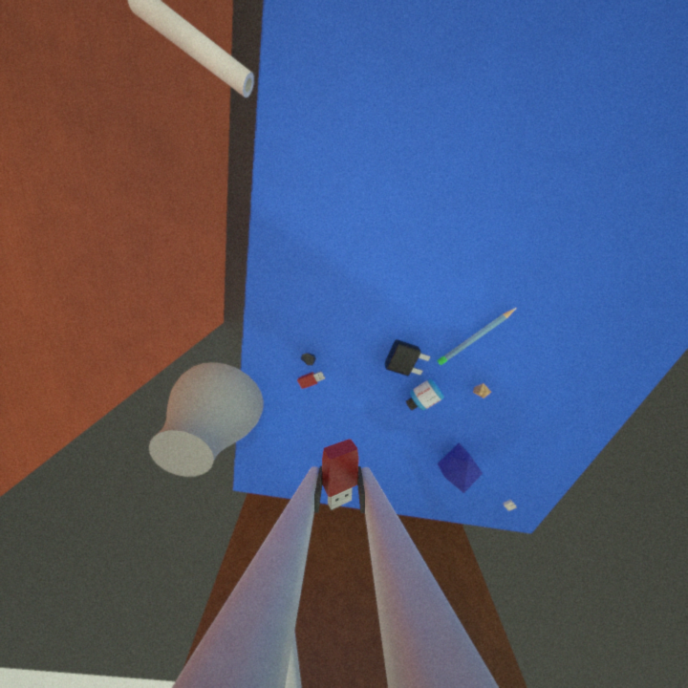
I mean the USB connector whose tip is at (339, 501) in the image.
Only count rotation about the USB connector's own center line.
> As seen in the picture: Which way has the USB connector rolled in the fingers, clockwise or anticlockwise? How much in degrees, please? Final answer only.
27° anticlockwise
